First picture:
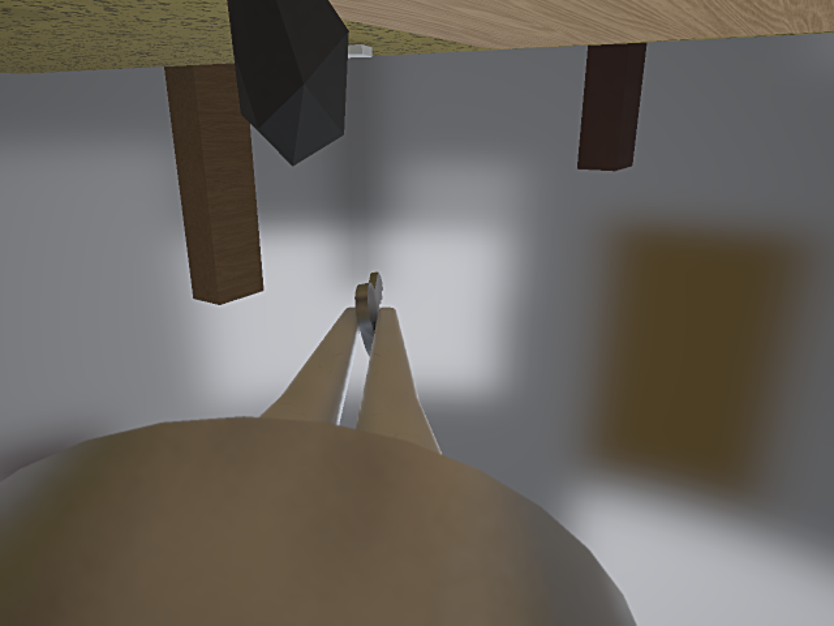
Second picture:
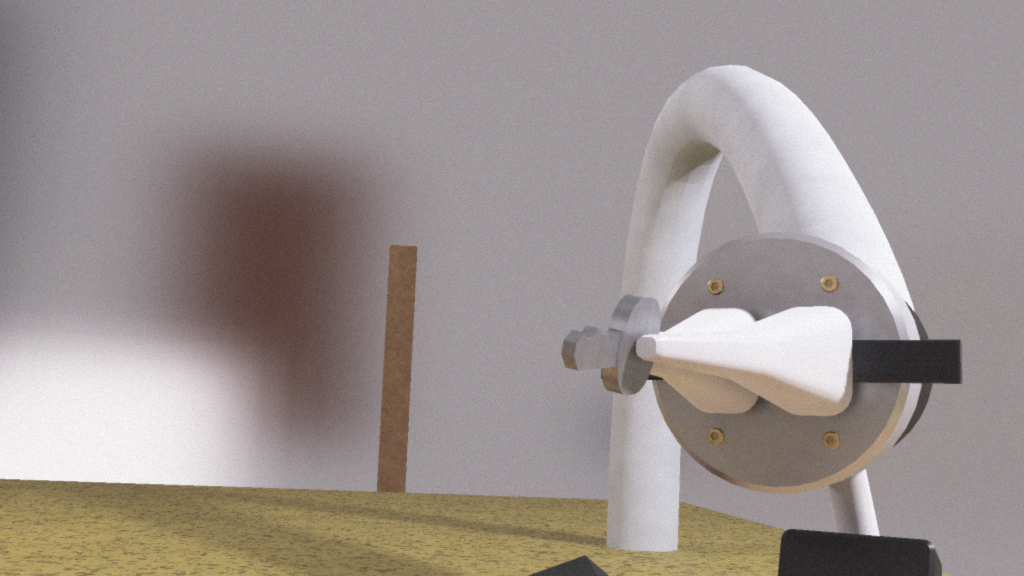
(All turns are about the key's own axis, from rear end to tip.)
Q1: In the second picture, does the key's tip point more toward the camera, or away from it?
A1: Toward
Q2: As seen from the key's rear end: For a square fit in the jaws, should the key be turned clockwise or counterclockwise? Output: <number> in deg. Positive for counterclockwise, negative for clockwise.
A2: -12
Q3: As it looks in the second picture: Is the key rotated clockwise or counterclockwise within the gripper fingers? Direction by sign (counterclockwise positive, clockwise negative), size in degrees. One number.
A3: -12
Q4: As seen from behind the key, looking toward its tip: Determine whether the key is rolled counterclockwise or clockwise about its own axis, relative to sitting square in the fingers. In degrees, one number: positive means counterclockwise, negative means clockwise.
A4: 12
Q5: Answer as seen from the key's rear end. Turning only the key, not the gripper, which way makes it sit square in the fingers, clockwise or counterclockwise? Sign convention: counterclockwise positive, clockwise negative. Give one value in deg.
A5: -12
